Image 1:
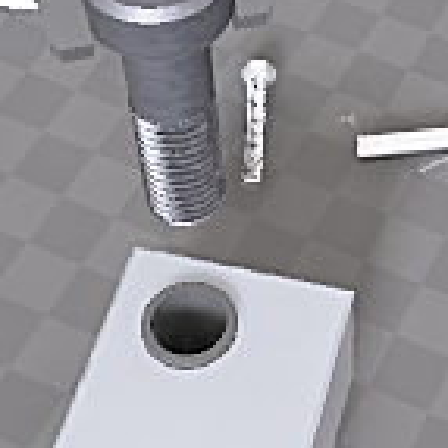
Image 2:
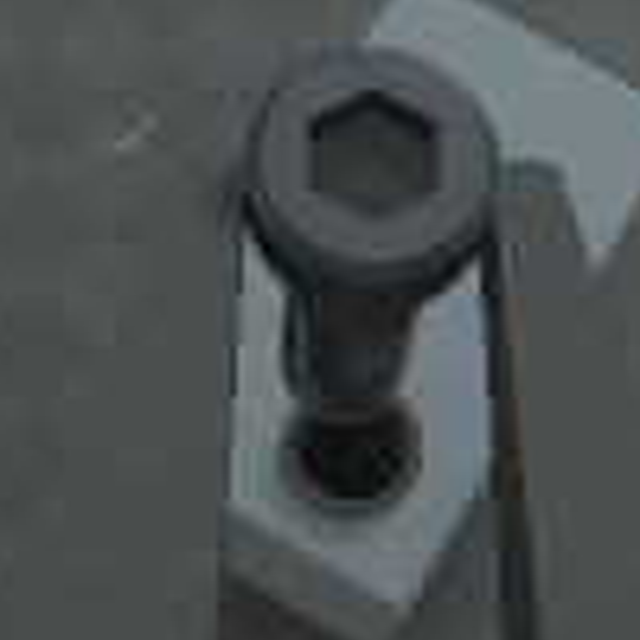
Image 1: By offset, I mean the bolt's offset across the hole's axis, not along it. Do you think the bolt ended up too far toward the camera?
No
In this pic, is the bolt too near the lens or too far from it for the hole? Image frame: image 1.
Too far
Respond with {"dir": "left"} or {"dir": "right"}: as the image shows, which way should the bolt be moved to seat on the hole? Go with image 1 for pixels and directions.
{"dir": "left"}
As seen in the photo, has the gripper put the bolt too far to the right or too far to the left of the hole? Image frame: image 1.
It has put it too far to the right.
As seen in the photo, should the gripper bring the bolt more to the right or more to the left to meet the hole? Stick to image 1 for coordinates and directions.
It should bring it more to the left.
